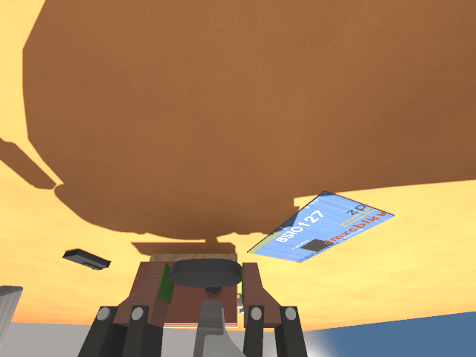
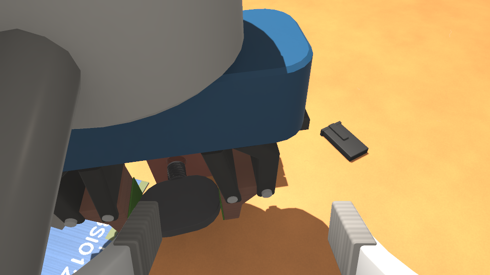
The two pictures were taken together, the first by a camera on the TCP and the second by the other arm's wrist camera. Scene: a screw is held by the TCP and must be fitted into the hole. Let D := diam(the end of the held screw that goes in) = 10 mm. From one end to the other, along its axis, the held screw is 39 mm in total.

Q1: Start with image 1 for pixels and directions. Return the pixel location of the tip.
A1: [214, 286]
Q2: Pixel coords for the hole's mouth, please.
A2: [214, 287]
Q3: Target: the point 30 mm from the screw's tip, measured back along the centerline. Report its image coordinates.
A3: [204, 270]
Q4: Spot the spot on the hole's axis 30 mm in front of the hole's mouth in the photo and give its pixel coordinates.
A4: [208, 273]
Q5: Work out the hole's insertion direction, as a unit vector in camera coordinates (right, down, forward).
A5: [0.00, 0.68, 0.73]
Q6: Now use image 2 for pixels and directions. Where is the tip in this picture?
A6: [176, 166]
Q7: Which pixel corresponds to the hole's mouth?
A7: [176, 162]
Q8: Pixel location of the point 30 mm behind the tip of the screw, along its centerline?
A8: [181, 214]
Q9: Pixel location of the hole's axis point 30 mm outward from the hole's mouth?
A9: [176, 210]
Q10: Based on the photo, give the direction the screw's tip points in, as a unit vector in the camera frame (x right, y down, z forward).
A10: [-0.24, -0.73, 0.65]
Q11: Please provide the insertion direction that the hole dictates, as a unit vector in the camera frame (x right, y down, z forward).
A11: [-0.15, -0.72, 0.68]
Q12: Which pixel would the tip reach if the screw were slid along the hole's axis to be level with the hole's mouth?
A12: [176, 162]
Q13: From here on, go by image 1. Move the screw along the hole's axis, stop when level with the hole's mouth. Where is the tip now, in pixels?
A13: [214, 287]
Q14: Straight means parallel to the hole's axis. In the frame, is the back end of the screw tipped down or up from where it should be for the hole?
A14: up
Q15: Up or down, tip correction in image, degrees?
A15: Up 2°
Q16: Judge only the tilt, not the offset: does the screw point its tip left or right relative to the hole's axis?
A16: Right
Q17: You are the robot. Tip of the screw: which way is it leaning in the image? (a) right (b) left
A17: a
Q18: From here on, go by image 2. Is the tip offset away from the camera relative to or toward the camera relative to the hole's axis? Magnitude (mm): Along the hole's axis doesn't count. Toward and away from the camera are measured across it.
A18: 0 mm
